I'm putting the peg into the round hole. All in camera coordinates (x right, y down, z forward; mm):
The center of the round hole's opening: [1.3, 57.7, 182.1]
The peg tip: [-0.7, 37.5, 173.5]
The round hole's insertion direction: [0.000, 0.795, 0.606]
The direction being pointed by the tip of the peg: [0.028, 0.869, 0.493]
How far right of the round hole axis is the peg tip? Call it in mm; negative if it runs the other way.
-2.0

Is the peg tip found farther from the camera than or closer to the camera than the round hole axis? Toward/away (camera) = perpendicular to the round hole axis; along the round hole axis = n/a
farther

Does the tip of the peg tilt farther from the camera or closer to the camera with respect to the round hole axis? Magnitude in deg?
closer, 8°
